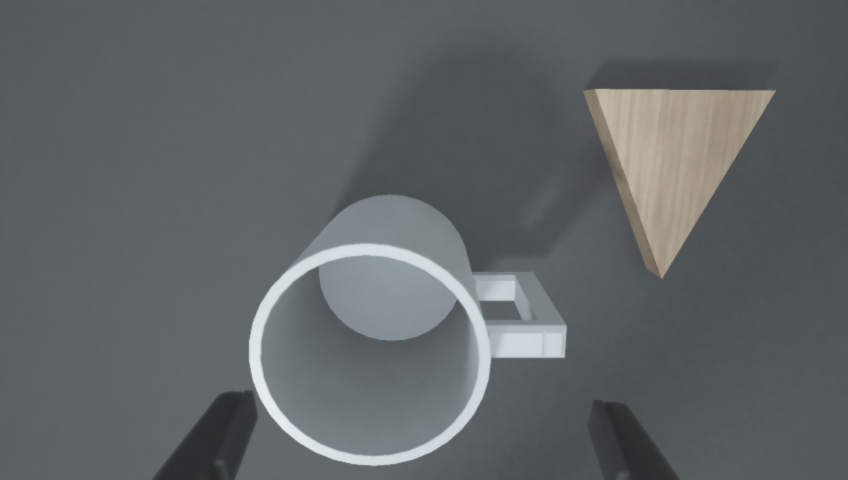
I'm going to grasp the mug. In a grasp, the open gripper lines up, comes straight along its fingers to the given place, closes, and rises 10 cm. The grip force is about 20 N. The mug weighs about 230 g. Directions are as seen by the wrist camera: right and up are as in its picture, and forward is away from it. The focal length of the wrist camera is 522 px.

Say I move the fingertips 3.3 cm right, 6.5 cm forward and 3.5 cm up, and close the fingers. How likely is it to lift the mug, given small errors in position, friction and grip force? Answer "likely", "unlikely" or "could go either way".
unlikely

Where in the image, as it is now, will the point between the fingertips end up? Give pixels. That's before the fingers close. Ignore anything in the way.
(523, 239)

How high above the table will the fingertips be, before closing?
8.1 cm

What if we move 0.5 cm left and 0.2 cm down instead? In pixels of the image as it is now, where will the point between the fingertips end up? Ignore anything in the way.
(399, 417)

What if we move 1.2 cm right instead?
(479, 407)

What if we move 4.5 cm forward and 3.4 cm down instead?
(423, 474)

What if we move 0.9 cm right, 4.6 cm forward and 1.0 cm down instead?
(453, 391)

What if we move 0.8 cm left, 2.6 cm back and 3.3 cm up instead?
(374, 252)

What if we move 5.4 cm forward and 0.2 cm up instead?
(423, 346)
